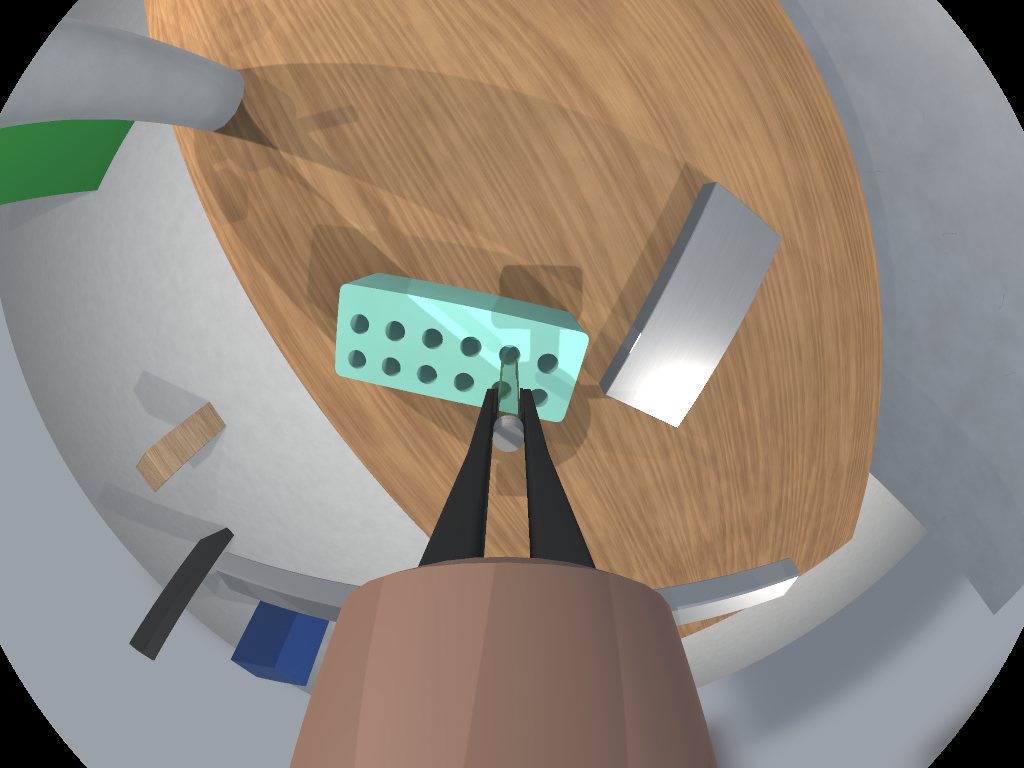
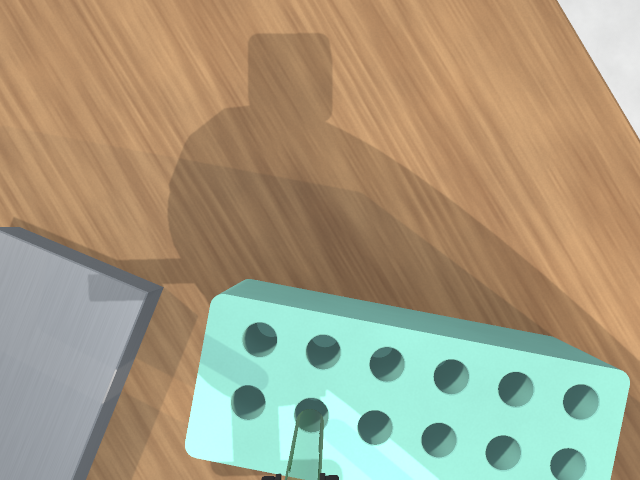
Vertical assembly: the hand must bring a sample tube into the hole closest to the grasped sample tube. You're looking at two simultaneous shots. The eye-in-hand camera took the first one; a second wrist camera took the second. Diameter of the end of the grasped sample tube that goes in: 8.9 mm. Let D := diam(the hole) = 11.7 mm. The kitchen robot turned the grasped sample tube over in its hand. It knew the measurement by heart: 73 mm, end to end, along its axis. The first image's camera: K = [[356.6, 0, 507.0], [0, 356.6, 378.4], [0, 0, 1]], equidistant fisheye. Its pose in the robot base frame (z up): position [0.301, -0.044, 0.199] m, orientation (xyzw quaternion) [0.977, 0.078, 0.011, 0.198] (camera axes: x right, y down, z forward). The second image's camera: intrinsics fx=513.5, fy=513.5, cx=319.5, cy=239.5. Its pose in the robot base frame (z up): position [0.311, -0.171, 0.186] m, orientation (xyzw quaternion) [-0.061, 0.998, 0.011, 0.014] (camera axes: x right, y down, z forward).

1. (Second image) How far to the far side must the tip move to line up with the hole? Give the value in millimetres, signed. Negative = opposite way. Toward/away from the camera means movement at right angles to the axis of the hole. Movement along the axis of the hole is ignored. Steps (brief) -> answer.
The second image: tip at x=310, y=421, hole at x=311, y=415
The first image: tip at x=509, y=363, hole at x=509, y=355
Let g be the gap along the axis, d the offset away from the second image's camera, and s the offset to the right in the second image
s ≈ -0.1 mm
In the second image it looks 1.9 mm out along the axis: 0.35 g + 0.94 d = 1.9
In the first image it looks 4.3 mm out along the axis: 0.33 g - 0.93 d - 0.15 s = 4.3
Solving: g = 9.1 mm, d = -1.4 mm
Answer: 1.4
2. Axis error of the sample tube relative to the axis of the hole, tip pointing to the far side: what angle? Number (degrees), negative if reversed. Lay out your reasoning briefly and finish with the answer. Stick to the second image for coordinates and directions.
Tip at x=310, y=421
30 mm back along its center line: x=304, y=465
If it were straight, that would be at x=304, y=464
The difference has a component of 0.2 px to the far side
At about 3.8 px/mm, that's 0.2 / 3.8 = 0.1 mm
Its back end leans asin(0.1 / 30) = 0° that way
Answer: 0
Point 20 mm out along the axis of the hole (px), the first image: x=509, y=368
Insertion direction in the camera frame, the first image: [0.01, -0.39, 0.92]
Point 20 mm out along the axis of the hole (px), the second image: x=308, y=439
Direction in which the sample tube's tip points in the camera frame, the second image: [0.03, -0.02, 1.00]
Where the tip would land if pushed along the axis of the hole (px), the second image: x=311, y=411
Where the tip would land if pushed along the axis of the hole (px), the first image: x=509, y=357
